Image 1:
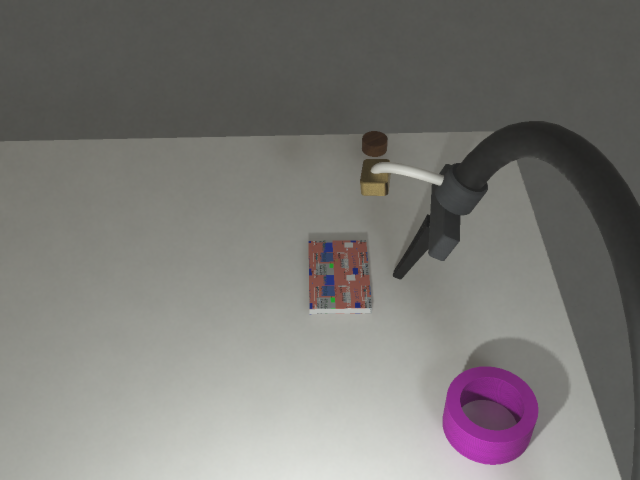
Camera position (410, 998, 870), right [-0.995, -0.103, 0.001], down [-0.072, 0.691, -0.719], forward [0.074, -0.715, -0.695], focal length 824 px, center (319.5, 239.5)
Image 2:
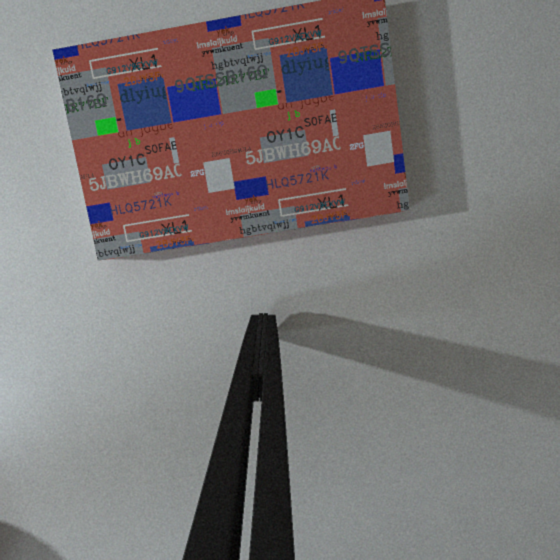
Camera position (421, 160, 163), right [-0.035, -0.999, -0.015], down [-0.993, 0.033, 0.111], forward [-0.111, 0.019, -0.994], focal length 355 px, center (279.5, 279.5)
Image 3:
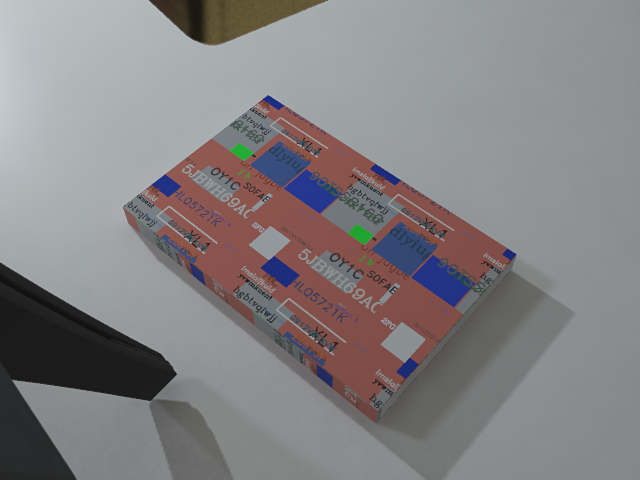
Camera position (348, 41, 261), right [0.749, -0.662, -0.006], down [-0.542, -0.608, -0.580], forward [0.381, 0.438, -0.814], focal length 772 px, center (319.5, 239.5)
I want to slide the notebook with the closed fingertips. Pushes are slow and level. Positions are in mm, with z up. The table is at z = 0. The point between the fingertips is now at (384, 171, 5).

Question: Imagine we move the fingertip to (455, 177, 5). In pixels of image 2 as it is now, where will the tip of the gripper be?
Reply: (244, 162)

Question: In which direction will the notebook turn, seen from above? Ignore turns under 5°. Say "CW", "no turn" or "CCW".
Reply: no turn
